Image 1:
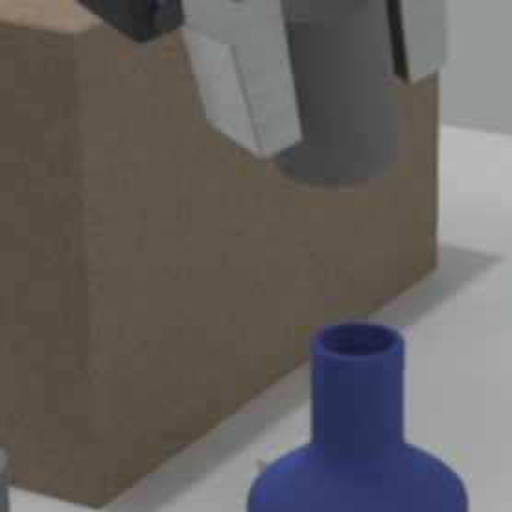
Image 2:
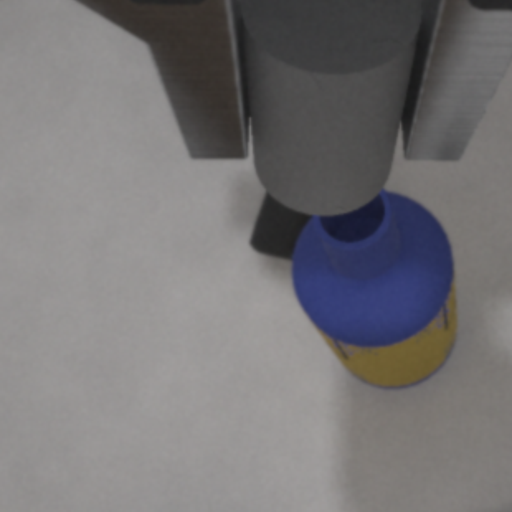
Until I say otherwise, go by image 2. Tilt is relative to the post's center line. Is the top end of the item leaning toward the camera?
No
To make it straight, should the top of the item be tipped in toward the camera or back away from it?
It should be tipped 3 degrees in toward the camera.
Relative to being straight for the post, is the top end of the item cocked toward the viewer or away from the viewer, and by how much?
Away from the viewer, 3°
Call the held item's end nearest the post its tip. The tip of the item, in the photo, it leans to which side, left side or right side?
left
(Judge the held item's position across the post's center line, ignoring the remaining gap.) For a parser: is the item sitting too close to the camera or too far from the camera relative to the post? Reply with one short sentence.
It is too close to the camera.
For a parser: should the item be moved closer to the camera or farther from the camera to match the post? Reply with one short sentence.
It should be moved farther from the camera.
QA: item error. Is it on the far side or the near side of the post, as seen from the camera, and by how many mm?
Near side, 4.5 mm
